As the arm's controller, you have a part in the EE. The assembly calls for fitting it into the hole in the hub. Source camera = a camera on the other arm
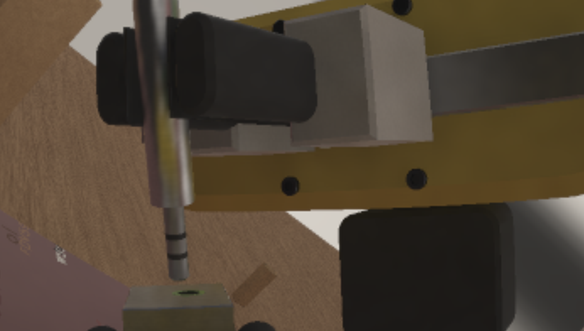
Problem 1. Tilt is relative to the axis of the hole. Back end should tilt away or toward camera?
away

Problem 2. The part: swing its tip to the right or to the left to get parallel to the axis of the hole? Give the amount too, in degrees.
left, 3°

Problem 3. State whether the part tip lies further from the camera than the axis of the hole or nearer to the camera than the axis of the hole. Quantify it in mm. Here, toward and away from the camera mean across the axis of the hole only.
nearer, 1.5 mm

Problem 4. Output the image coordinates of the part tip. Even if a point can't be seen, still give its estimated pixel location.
(179, 278)

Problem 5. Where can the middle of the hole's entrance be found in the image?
(188, 292)

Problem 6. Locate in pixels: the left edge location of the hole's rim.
(177, 293)

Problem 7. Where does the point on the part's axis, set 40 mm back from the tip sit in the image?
(159, 43)

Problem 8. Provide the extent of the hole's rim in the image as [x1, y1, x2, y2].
[177, 291, 199, 294]

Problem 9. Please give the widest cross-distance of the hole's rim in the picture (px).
22 px

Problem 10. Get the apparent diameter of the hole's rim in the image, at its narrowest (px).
4 px

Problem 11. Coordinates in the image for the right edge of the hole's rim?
(199, 292)

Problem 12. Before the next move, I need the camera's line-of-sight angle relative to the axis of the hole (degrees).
80°

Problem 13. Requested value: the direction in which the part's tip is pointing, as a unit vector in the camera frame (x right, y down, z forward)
[0.08, 0.99, 0.09]

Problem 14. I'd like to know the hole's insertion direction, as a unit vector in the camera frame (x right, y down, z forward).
[0.04, 0.99, -0.17]

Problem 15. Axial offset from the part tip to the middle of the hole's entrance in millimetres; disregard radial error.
2.9 mm

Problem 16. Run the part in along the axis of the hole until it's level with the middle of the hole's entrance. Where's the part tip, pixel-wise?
(180, 294)

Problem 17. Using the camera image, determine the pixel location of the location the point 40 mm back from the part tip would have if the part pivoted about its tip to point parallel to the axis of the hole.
(171, 47)
